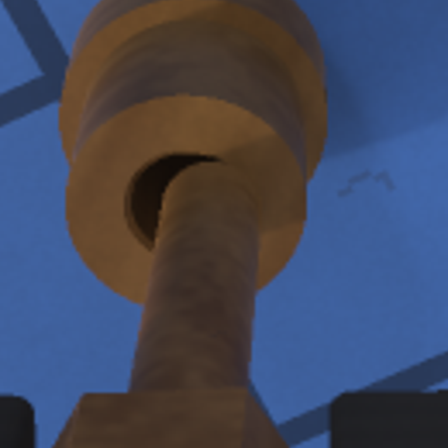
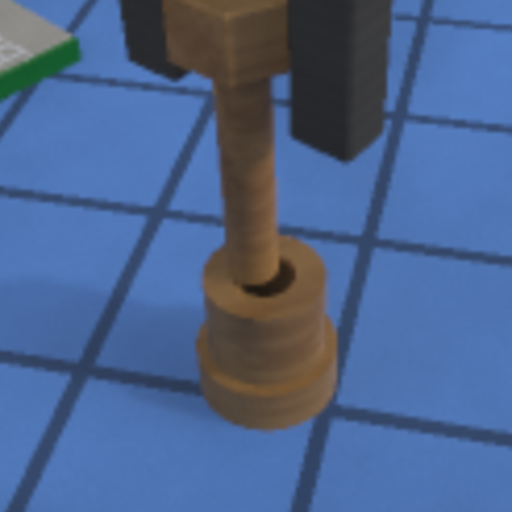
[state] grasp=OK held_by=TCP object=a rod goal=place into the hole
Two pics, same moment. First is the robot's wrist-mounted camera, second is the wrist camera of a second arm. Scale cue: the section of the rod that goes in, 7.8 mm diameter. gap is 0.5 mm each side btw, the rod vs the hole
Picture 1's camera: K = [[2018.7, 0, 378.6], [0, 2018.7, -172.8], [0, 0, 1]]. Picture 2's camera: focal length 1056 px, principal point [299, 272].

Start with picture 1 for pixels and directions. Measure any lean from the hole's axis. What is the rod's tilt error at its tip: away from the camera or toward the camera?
The tip is off by 2° away from the camera.
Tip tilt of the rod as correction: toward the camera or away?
As correction, the tip should be tilted 2° toward the camera.
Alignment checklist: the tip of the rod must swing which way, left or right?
left
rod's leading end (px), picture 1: [212, 207]
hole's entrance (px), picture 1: [186, 206]
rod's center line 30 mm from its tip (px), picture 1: [185, 416]
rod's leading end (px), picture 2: [252, 266]
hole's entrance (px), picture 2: [264, 274]
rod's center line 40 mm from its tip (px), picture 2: [240, 47]
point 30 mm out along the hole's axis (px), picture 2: [257, 113]
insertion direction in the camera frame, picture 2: [0.01, 0.72, 0.70]
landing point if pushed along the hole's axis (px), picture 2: [252, 269]
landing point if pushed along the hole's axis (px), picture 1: [212, 203]
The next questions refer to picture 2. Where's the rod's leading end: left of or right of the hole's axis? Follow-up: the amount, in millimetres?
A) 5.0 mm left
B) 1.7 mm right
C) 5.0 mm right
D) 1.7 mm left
D
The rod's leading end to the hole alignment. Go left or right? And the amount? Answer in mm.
right, 1.7 mm
